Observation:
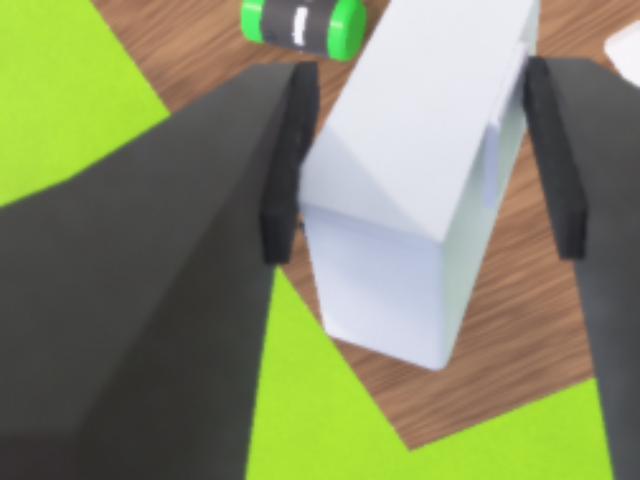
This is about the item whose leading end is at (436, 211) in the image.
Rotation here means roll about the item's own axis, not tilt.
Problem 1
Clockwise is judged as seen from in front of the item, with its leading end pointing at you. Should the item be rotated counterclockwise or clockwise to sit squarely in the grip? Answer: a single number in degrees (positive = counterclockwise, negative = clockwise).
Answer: -20
